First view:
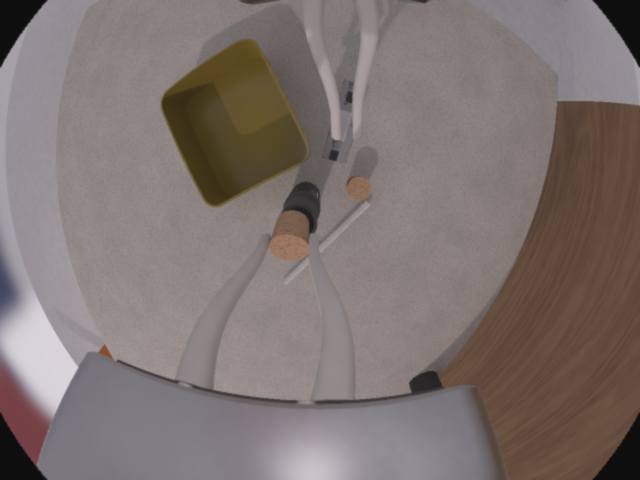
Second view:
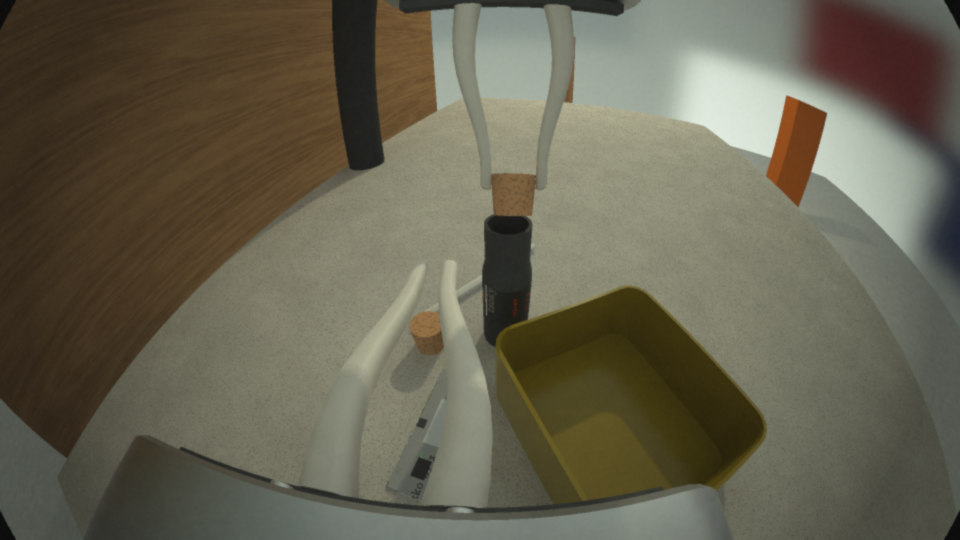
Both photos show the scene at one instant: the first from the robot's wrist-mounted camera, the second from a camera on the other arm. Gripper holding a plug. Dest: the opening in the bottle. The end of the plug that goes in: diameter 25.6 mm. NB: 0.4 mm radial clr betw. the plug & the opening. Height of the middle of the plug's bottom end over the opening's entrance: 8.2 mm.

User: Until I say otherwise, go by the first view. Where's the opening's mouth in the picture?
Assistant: [297, 223]
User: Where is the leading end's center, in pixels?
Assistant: [292, 222]
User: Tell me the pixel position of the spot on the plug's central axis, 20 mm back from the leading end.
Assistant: [289, 243]
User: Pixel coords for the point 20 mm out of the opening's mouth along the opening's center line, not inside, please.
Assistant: [294, 232]
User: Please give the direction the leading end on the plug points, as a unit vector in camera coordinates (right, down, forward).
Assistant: [0.02, -0.75, 0.66]
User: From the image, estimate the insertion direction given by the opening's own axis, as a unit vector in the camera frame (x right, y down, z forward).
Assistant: [0.00, -0.39, 0.92]
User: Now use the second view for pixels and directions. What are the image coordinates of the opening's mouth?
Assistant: [508, 223]
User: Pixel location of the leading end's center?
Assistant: [512, 214]
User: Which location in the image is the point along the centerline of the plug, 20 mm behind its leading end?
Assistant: [513, 182]
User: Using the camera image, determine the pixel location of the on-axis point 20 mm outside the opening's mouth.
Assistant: [508, 195]
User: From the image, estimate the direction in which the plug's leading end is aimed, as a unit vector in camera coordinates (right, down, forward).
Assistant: [-0.01, 0.98, 0.22]
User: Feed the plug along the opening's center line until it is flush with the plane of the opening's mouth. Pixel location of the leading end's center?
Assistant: [512, 226]
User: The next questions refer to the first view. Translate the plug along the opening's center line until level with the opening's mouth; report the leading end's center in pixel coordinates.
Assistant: [294, 219]
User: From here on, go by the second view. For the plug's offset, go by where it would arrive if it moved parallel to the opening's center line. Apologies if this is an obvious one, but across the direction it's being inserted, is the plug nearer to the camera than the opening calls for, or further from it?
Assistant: nearer
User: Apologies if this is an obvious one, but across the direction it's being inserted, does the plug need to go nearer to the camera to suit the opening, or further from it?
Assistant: further
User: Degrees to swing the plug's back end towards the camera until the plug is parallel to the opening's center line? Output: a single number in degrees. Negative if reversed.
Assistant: 26
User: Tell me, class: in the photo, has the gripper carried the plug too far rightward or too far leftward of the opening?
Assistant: It has carried it too far rightward.
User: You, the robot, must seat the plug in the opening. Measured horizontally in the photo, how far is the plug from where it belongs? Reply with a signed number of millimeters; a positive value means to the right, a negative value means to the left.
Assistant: +2.7 mm
